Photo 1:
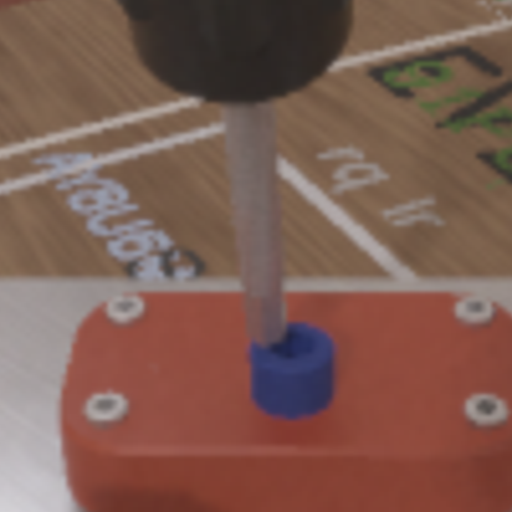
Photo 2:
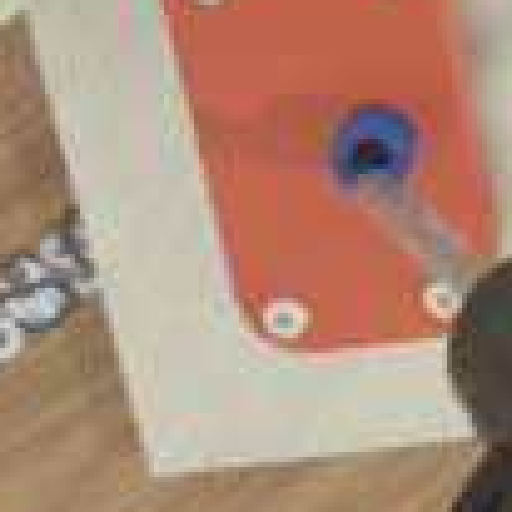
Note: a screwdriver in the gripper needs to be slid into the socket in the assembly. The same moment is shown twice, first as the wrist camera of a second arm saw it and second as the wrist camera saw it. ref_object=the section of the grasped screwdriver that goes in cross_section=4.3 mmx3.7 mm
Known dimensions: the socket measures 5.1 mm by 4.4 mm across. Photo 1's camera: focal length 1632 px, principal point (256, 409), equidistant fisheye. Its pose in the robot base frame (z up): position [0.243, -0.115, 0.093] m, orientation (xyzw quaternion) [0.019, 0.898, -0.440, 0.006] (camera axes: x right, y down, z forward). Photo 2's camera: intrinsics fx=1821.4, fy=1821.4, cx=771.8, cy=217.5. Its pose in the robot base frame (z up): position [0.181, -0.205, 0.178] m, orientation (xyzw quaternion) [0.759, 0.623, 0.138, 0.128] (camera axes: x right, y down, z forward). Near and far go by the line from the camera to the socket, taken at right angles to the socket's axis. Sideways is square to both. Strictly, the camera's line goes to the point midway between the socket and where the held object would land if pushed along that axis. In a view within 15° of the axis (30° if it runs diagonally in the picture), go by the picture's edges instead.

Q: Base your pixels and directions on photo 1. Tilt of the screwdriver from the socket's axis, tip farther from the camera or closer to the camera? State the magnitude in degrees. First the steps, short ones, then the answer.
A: If it were straight, the screwdriver would be seen about 55° from end-on
It's seen about 29° from end-on
Its tail end leans 55 - 29 = 26° closer to the camera, so its tip points farther from the camera
So: 26° farther

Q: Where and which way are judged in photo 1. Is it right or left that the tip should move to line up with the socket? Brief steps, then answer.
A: Tip at (266, 329), socket at (291, 344)
Gap along the axis ≈ 1.9 mm
Pushed straight in, it lands at (267, 345)
Its miss has a component of 24.5 px left
Scale that way ≈ 9.91 px/mm
Offset = 24.5 / 9.91 = 2.5 mm
So: Right

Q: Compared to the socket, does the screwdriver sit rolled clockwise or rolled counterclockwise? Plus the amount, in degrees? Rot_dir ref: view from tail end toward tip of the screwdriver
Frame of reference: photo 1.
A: Unclear from this view: somewhere between 9° clockwise and 19° counterclockwise. A closer look or another angle would help.

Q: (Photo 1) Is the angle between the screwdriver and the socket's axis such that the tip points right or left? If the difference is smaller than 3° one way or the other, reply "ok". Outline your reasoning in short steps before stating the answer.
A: Tip at (266, 329)
30 mm back along its center line: (252, 156)
If it were straight, that would be at (258, 58)
The difference has a component of 7.6 px left
At about 11.45 px/mm, that's 7.6 / 11.45 = 0.7 mm
Its tail end leans asin(0.7 / 30) = 1° that way, so its tip points right
So: ok
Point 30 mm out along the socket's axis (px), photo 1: (286, 76)
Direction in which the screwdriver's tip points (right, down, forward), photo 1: [0.05, 0.44, 0.89]
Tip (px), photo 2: (372, 187)
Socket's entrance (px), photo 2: (369, 159)
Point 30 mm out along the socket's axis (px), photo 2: (316, 273)
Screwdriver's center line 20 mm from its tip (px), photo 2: (433, 243)
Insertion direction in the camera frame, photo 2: [-0.05, -0.37, 0.93]
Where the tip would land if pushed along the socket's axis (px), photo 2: (375, 181)
